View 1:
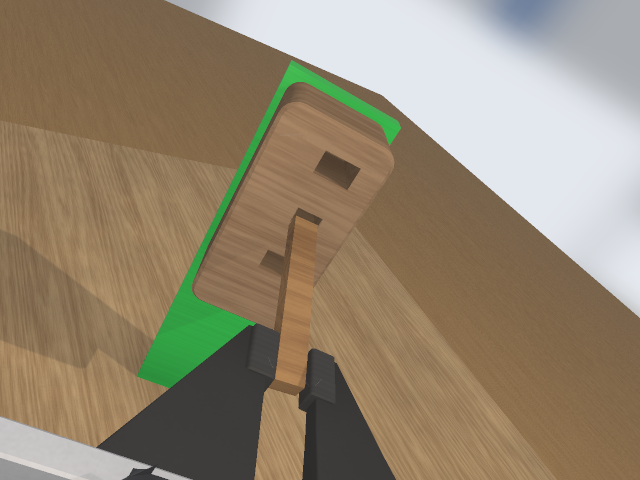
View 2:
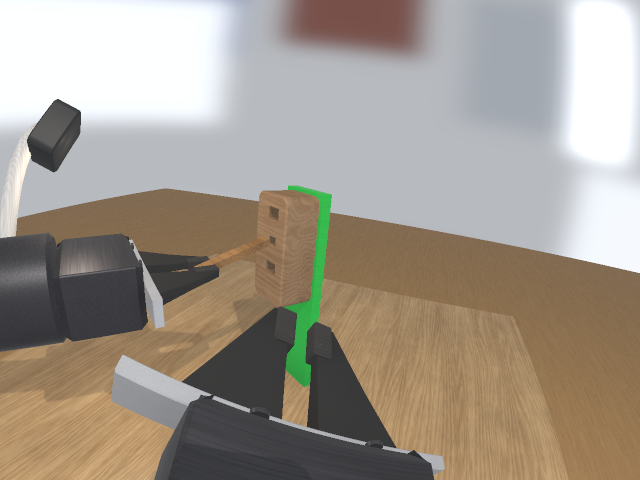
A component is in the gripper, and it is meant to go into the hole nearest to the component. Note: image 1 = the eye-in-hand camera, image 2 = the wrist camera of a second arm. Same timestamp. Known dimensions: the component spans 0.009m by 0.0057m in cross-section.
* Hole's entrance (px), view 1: [306, 221]
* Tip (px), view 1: [303, 225]
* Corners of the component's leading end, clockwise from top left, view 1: [296, 215], [317, 225], [310, 234], [288, 225]
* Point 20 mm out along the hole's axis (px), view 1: [304, 249]
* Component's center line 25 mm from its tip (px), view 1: [297, 278]
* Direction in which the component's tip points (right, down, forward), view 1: [0.05, -0.72, 0.69]
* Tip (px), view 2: [266, 240]
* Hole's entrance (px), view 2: [272, 240]
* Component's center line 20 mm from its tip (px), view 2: [245, 250]
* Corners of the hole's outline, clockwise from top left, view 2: [269, 235], [275, 238], [275, 246], [268, 243]
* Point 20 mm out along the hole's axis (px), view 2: [250, 243]
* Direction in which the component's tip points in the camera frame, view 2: [0.71, -0.36, 0.60]
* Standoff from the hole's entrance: 4.8 mm
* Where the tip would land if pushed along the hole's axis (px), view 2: [271, 240]
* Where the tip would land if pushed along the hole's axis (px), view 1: [303, 219]
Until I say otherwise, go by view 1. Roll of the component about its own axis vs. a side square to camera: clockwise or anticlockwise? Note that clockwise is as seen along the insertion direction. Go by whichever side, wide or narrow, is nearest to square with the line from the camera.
Clockwise
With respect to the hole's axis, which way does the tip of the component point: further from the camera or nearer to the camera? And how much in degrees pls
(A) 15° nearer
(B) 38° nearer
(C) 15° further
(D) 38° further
A
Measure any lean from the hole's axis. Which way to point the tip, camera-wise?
Away from the camera.
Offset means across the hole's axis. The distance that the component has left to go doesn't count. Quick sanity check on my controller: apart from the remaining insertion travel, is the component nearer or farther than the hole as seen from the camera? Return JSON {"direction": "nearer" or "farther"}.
{"direction": "nearer"}
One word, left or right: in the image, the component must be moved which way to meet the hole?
right
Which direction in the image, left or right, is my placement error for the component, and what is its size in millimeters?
Left, 1.0 mm
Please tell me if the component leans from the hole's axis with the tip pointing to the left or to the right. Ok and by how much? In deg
1° right
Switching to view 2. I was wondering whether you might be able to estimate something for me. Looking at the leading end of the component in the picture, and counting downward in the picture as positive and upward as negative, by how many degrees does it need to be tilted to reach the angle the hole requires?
+15°
